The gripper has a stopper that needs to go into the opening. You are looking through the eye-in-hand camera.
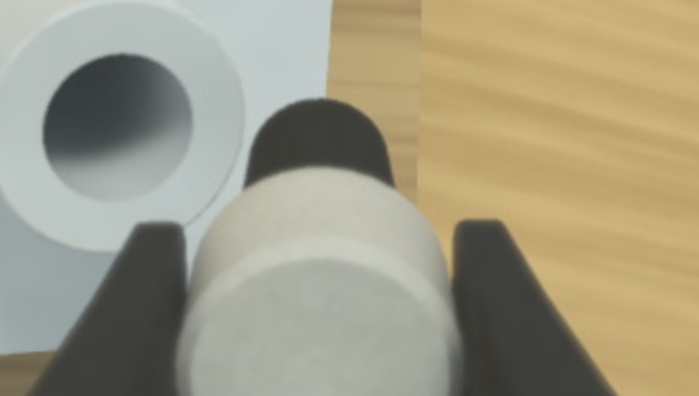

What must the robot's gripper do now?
Tilt the stopper's rear end 20 degrees right, pivoting on its tip. Shift the stopper 14.8 mm left and 2.1 mm up in the image. Then slide it straight in.
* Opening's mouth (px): (118, 128)
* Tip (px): (318, 165)
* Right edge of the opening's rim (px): (193, 120)
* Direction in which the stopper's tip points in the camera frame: [-0.01, -0.27, 0.96]
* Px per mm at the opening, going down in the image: 11.0
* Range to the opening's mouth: 15.5 cm
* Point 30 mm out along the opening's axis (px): (223, 245)
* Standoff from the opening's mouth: 9.8 mm
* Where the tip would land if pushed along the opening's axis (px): (280, 133)
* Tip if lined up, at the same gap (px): (148, 161)
